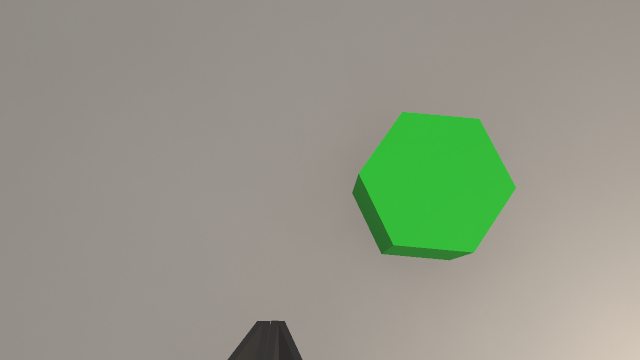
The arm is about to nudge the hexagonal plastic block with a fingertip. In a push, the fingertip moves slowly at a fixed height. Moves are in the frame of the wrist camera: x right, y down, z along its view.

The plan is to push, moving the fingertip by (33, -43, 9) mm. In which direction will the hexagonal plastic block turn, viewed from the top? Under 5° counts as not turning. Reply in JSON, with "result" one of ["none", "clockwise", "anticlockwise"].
{"result": "clockwise"}

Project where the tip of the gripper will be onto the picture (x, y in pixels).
(409, 163)

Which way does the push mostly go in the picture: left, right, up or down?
up

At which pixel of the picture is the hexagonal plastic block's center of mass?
(427, 190)
